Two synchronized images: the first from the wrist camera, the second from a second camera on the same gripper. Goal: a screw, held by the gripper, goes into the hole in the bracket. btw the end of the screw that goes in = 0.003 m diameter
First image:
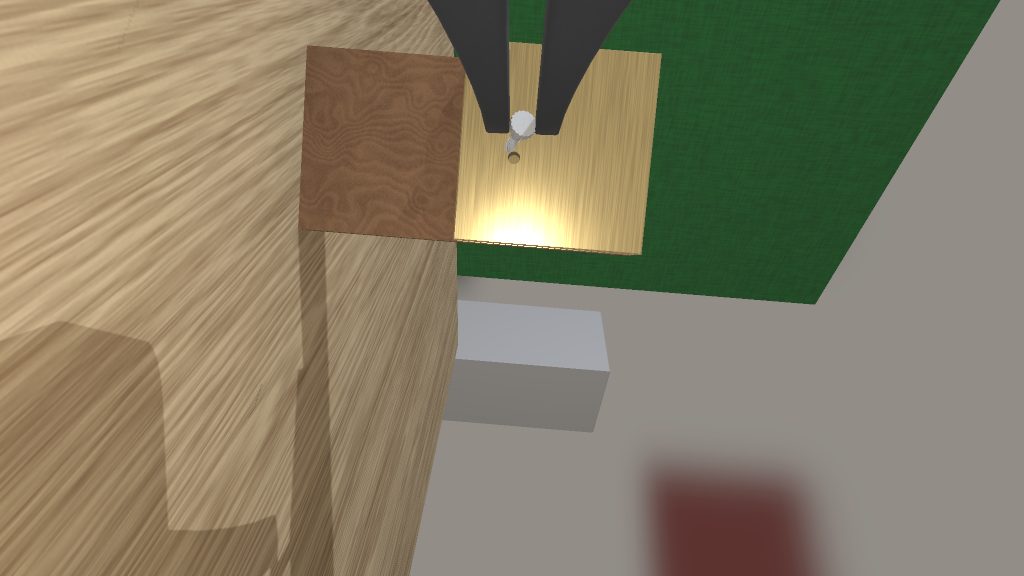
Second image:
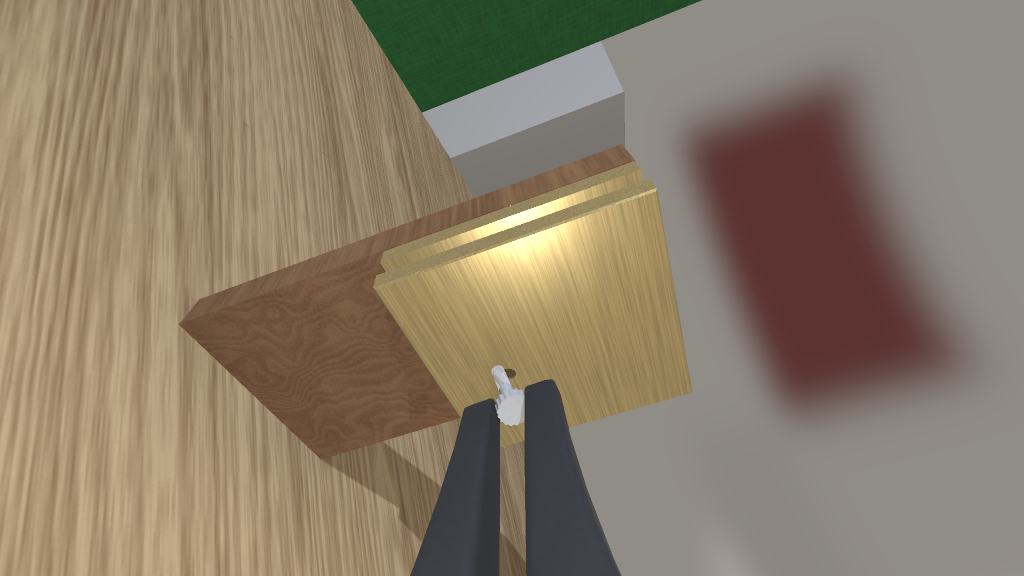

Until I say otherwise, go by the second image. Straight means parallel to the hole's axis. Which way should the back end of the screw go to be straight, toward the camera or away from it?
Away from the camera, by 15°.
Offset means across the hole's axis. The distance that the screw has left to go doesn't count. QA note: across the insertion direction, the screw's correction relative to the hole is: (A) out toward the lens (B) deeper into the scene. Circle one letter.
B
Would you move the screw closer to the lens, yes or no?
No
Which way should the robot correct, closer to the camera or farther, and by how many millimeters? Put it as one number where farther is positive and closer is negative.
+2.1 mm
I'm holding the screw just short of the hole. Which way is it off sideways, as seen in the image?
Left.
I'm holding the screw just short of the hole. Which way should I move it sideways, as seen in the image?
Right.
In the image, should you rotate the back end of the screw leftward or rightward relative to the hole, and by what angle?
Leftward, 10°
